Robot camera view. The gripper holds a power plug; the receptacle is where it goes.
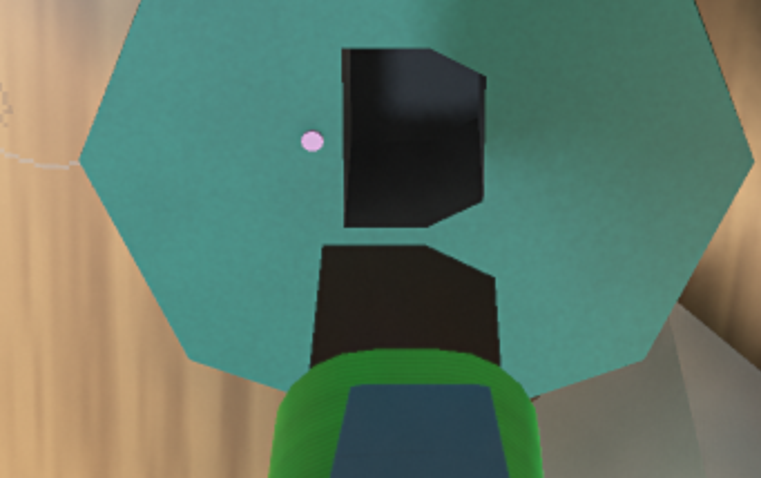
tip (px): (409,348)
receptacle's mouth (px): (413,139)
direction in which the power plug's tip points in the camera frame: [-0.01, -0.35, 0.94]
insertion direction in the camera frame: [-0.01, -0.35, 0.94]
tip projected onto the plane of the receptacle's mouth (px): (412,140)
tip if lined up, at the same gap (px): (411,346)
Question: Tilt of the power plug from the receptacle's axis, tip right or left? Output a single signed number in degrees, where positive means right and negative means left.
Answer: 0.0
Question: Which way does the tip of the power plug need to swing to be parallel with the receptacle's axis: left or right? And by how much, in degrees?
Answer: 0.0°
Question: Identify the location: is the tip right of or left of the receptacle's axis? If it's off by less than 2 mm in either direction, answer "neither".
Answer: neither
